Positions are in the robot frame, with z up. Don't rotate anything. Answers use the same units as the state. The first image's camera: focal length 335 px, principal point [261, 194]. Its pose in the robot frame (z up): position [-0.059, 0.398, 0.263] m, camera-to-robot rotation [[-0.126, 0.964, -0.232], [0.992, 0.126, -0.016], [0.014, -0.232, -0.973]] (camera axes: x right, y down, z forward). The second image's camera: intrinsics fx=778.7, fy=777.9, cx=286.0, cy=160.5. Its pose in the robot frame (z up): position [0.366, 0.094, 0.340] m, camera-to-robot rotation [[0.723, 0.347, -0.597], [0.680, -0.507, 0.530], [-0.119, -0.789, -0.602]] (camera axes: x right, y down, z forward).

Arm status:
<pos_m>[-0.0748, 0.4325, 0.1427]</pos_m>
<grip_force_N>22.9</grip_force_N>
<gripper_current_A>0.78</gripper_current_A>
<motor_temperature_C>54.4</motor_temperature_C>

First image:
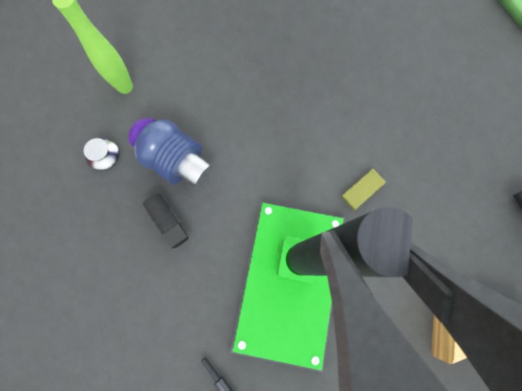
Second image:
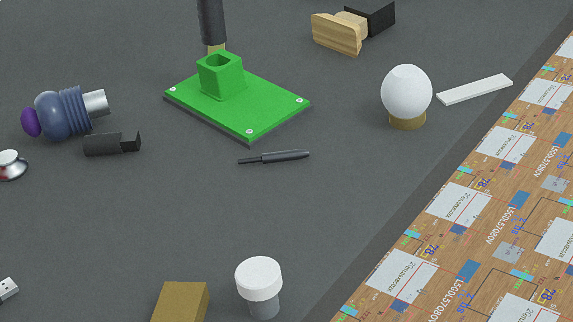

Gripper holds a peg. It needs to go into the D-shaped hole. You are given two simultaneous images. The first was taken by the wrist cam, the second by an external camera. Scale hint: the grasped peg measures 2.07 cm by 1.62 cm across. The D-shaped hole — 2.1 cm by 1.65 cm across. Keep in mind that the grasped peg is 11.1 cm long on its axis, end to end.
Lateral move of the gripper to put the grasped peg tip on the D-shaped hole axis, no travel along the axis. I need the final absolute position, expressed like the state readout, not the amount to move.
[-0.0748, 0.4325, 0.1427]

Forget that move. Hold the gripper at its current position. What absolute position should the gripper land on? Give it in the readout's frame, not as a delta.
[-0.0748, 0.4325, 0.1427]
